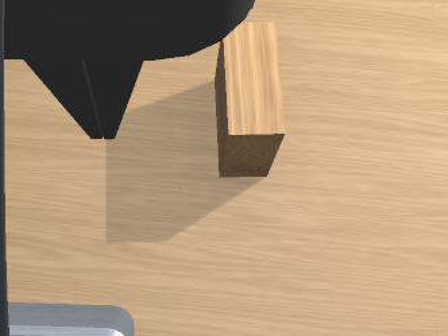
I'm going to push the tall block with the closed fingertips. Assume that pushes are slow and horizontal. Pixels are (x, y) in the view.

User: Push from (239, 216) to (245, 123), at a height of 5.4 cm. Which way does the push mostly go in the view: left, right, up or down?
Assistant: up

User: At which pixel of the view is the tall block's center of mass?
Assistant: (246, 104)

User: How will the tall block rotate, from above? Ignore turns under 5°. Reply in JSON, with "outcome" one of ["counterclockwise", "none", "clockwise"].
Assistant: {"outcome": "none"}
